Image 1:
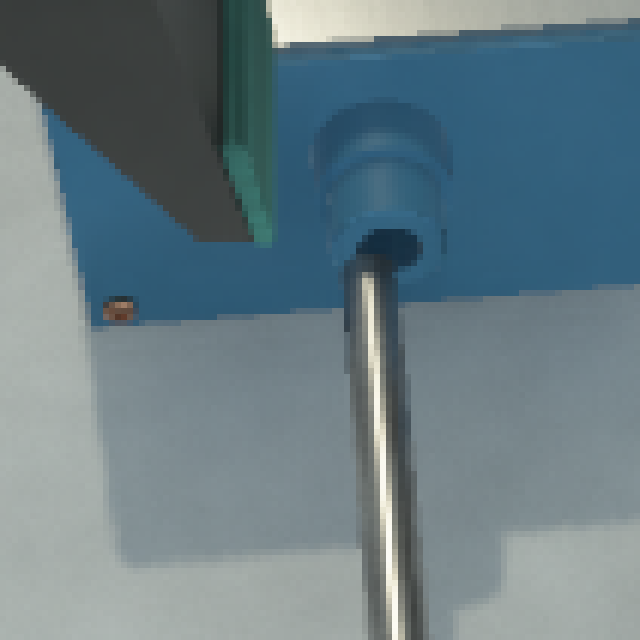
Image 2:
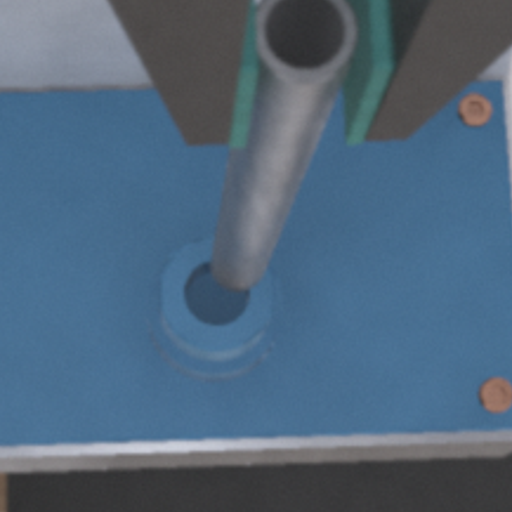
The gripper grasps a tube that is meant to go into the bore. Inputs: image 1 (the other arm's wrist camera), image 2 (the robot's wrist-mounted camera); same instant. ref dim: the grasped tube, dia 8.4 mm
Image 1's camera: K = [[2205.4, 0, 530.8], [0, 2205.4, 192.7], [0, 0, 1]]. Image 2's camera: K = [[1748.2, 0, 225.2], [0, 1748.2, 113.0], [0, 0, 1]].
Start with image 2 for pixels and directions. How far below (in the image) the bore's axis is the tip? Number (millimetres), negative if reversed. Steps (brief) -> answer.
Tip at (237, 264), bore at (217, 292)
Gap along the axis ≈ 0.4 mm
Pushed straight in, it lands at (237, 265)
Its miss has a component of 27.6 px toward the top of the picture
Scale that way ≈ 6.48 px/mm
Offset = 27.6 / 6.48 = 4.3 mm
So: -4.3
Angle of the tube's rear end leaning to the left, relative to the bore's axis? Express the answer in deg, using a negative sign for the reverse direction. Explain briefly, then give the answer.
Tip at (237, 264)
50 mm back along its center line: (252, 212)
If it were straight, that would be at (252, 189)
The difference has a component of 0.1 px to the right
At about 8.0 px/mm, that's 0.1 / 8.0 = 0.0 mm
Its rear end leans asin(0.0 / 50) = 0° that way
So: 0
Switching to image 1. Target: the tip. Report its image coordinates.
(368, 271)
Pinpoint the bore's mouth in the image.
(389, 250)
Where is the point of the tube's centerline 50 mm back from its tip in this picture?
(390, 532)
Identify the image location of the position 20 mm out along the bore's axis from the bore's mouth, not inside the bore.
(398, 352)
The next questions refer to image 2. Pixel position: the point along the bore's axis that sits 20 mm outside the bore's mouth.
(220, 268)
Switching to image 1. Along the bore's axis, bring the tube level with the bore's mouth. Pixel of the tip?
(368, 269)
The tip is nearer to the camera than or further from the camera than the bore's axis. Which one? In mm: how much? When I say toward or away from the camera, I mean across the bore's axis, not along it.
Further, 4.1 mm
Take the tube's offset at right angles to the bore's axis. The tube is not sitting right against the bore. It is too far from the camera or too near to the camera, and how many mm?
Too far from the camera, by 4.1 mm.
